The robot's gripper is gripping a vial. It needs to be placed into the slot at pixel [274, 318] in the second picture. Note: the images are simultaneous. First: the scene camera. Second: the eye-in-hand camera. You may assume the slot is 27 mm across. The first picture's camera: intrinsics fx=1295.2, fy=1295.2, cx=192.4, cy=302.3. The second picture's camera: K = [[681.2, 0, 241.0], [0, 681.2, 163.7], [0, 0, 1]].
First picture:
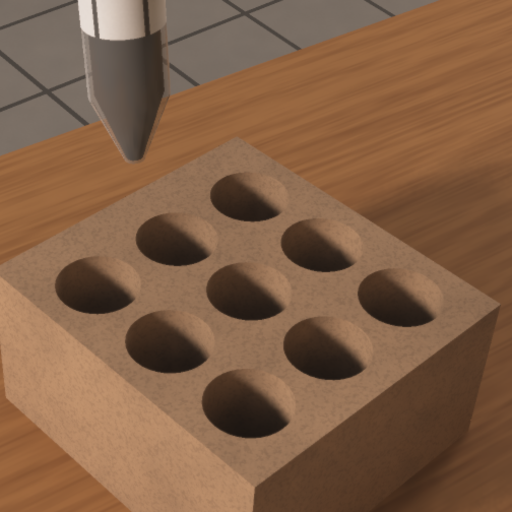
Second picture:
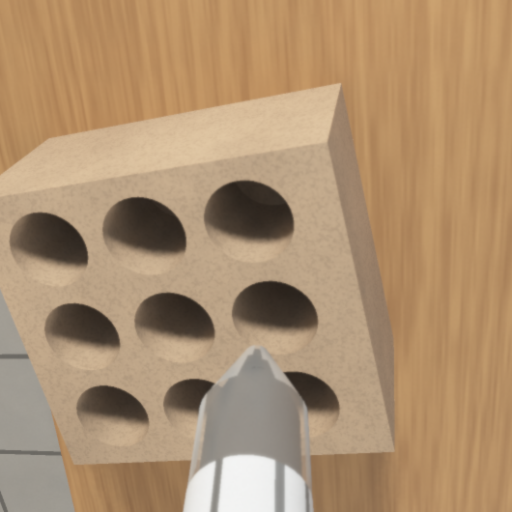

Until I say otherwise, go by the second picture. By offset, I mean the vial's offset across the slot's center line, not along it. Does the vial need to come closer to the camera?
No.
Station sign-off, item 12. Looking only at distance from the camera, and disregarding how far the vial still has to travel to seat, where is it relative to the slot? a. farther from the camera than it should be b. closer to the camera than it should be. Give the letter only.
b
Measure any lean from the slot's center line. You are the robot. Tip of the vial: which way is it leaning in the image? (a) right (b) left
b
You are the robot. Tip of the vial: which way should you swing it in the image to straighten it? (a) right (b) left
a
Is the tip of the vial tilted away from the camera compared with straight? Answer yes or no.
yes
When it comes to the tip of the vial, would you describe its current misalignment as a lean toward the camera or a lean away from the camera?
Away
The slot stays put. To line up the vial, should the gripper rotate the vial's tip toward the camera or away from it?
Rotate the tip 1.7° toward the camera.
